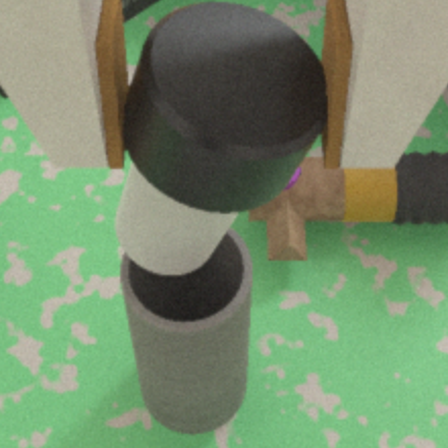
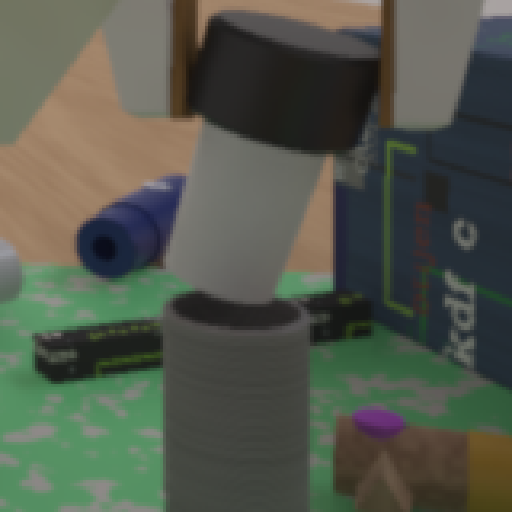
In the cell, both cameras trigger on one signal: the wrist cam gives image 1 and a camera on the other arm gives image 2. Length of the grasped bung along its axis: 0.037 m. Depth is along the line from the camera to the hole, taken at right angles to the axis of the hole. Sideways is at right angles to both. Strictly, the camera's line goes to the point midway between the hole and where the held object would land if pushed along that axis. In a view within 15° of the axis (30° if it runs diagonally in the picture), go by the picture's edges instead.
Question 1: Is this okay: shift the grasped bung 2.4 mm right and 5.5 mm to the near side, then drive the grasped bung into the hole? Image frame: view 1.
No. Swing the grasped bung's tail end 16 degrees left and 3 degrees to the far side, pivoting on its bottom. Then make that move, and slide it straight in.
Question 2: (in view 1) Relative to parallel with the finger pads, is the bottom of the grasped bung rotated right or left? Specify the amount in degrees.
left, 16 degrees
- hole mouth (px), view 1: (186, 268)
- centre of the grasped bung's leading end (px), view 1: (166, 227)
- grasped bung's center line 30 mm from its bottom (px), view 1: (223, 108)
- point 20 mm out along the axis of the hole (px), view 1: (181, 192)
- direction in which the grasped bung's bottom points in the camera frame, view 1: [-0.28, 0.58, 0.76]
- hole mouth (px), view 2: (235, 309)
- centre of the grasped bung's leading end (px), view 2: (218, 277)
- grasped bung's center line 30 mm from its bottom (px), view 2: (281, 83)
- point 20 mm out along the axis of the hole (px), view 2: (234, 169)
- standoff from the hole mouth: 2.6 mm
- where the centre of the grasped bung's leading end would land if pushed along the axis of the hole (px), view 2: (218, 295)
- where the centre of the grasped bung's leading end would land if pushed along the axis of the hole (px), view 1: (167, 236)
